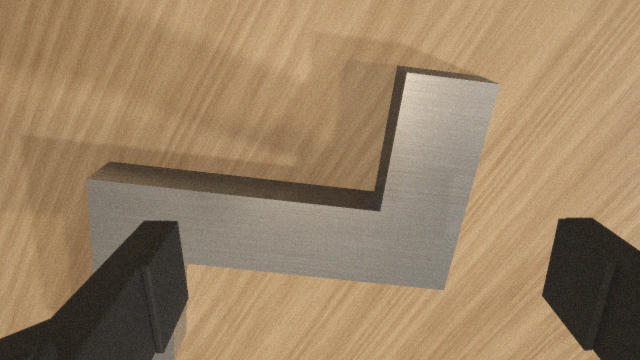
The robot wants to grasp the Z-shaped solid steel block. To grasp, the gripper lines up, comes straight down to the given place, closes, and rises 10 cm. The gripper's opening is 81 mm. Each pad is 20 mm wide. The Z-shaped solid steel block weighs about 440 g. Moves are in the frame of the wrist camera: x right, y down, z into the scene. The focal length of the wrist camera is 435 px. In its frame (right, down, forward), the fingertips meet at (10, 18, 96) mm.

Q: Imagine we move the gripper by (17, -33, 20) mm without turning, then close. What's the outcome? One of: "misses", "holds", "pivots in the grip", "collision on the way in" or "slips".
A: holds
